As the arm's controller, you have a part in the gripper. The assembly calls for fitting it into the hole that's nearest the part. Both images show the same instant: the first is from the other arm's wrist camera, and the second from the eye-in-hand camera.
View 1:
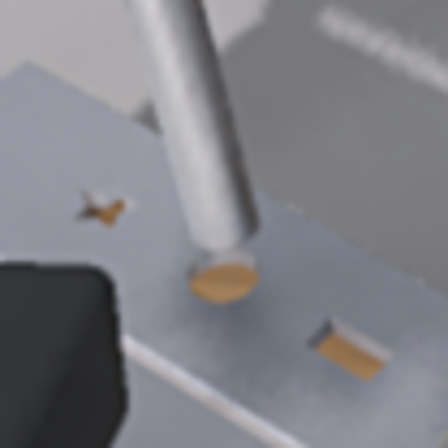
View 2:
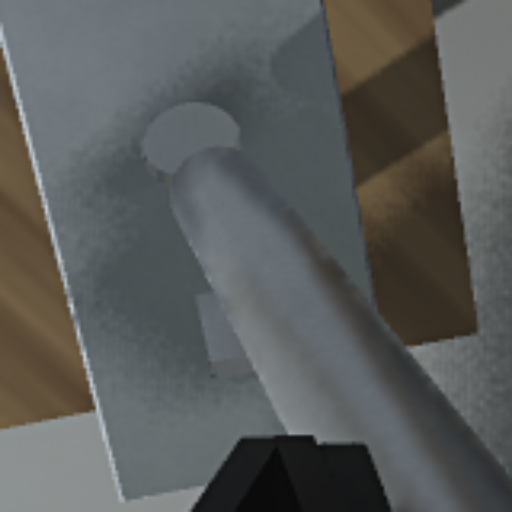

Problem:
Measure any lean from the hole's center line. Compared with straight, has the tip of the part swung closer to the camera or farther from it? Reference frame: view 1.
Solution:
closer

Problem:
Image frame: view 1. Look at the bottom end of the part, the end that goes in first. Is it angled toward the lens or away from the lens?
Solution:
toward

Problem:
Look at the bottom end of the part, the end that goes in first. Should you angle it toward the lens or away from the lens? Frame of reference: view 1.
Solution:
away

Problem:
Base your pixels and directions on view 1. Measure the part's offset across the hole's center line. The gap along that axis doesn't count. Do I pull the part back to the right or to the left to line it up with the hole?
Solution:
left

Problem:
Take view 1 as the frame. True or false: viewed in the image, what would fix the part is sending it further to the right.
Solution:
False

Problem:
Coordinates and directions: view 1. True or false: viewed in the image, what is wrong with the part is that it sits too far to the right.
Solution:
True

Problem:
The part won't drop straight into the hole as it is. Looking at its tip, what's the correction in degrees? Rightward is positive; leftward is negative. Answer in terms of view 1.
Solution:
-5.7°

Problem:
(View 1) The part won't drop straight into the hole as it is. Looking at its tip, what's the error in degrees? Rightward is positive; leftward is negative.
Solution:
+5.7°
